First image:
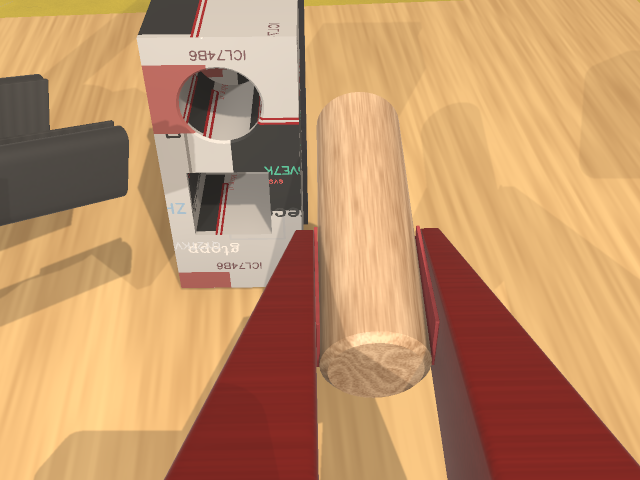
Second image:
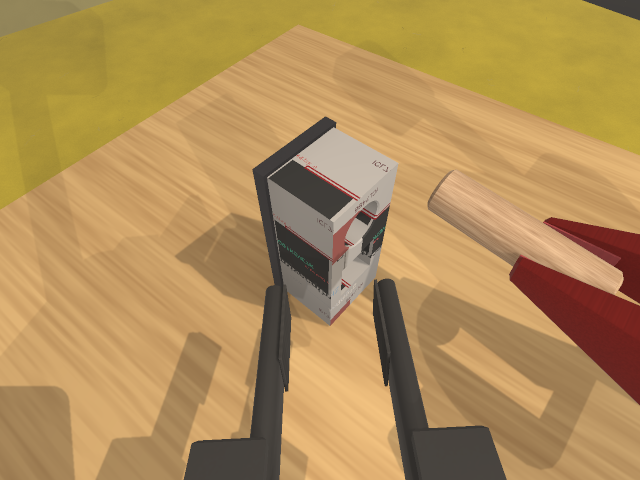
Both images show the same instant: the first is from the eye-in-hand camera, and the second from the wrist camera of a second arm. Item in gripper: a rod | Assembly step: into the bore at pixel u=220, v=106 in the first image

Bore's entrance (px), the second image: [362, 225]
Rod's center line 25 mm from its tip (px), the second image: [499, 226]
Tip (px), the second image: [439, 188]
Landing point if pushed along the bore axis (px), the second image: [412, 172]
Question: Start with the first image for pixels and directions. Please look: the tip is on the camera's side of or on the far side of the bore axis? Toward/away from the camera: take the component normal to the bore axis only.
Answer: Camera's side
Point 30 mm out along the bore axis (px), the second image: [434, 272]
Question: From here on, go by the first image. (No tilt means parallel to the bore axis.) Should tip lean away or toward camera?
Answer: away
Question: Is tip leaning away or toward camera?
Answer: toward
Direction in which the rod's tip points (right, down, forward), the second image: [-0.75, -0.58, 0.32]
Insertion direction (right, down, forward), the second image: [-0.75, -0.53, 0.39]
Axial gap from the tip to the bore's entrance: 12 mm
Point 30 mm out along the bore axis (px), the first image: [207, 184]
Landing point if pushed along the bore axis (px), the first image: [354, 94]
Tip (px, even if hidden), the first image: [357, 122]
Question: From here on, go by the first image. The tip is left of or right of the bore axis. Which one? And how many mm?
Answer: 31 mm right
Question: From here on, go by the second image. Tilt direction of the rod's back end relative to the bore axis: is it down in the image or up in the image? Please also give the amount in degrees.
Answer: 3 degrees down
